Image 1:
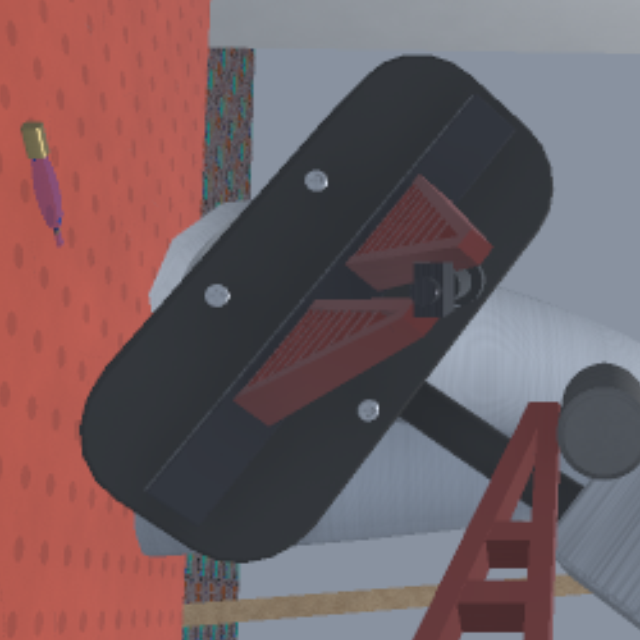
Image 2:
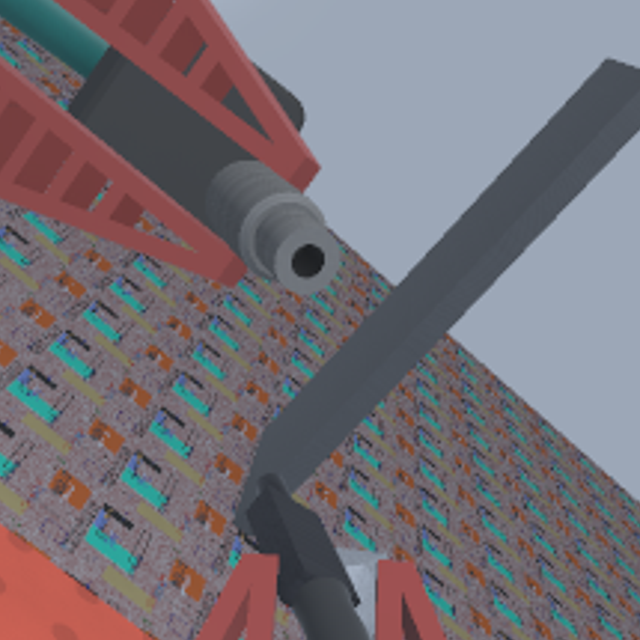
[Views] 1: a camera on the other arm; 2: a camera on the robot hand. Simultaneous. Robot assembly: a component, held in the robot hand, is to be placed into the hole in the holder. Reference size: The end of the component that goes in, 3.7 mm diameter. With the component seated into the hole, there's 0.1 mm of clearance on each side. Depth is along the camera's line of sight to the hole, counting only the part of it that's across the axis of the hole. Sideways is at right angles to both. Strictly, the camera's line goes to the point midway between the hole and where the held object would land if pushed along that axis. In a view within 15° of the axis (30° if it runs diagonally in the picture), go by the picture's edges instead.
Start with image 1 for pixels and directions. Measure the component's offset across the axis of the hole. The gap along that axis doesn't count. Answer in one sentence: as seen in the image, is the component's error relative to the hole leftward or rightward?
Its error is leftward.

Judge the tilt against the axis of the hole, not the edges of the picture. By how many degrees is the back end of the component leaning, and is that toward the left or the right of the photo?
4°, toward the left.

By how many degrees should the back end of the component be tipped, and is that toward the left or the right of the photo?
4°, toward the right.

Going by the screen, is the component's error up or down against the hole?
The error is up on the screen.

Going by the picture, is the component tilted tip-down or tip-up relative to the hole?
tip-up
